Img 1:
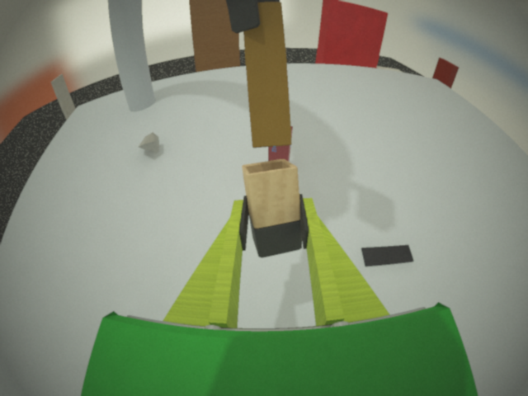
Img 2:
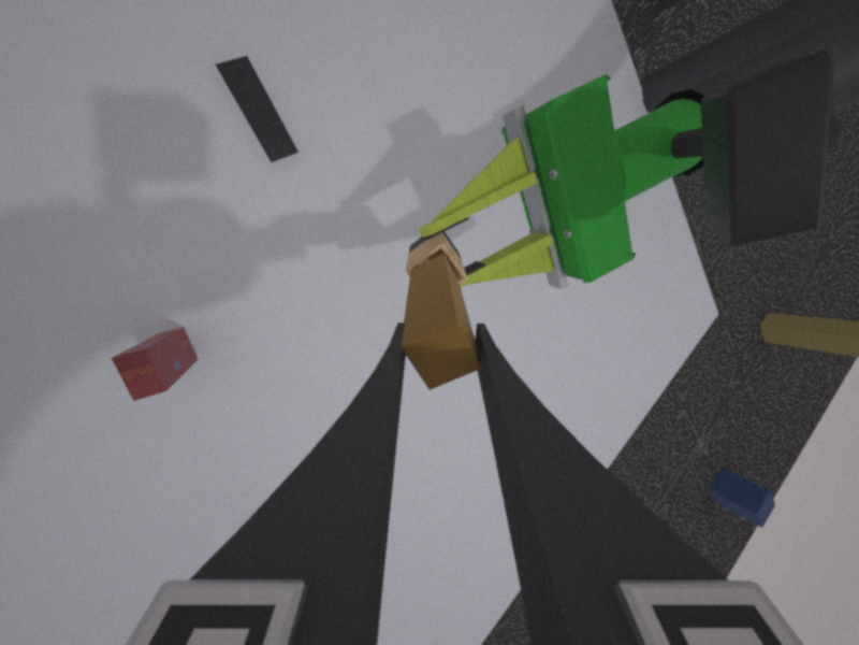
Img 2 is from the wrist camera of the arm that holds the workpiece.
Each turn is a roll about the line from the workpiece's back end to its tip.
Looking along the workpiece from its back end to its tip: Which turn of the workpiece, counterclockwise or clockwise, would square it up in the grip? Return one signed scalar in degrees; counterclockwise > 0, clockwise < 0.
-27.9
